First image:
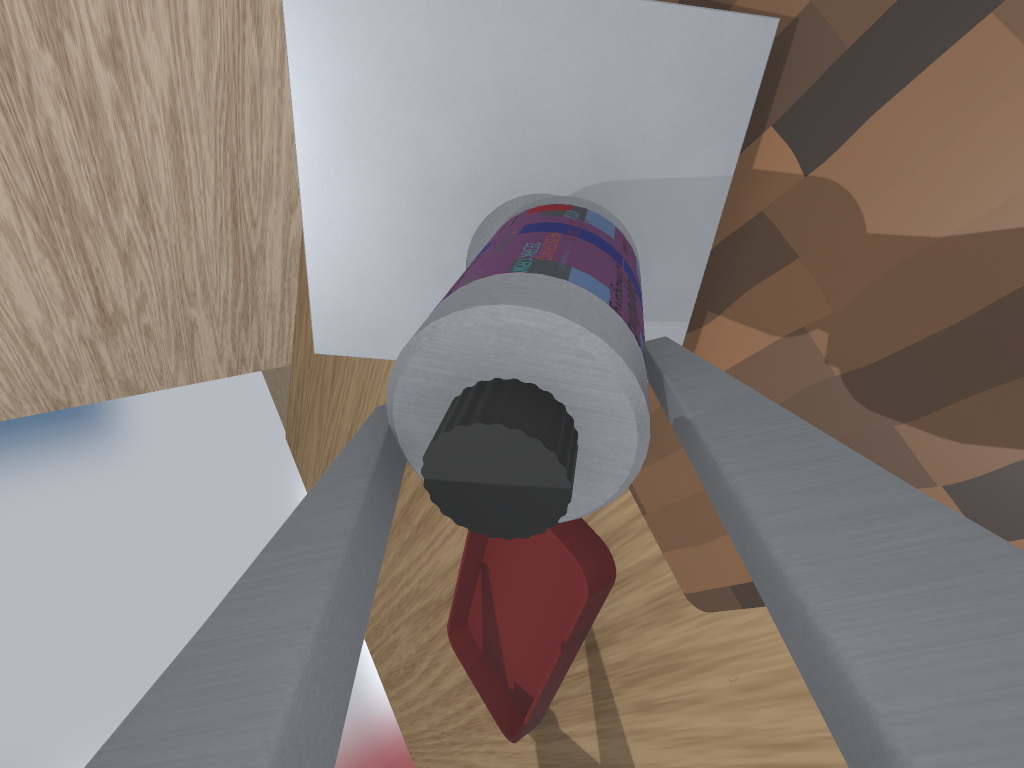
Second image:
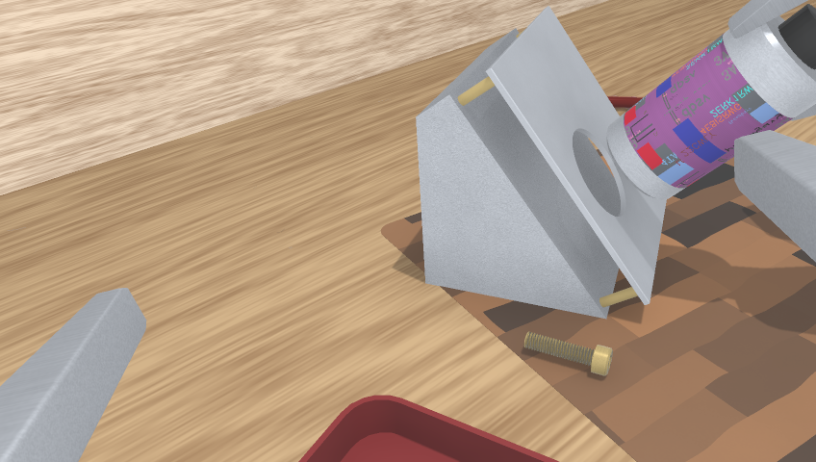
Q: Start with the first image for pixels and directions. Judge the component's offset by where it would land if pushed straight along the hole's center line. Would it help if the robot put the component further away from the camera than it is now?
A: Yes
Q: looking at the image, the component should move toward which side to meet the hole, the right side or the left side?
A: the left side
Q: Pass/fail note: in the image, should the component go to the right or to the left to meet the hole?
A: To the left
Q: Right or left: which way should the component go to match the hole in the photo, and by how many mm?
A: Left, 6.8 mm
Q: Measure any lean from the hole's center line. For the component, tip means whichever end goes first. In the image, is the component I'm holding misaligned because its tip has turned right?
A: Yes
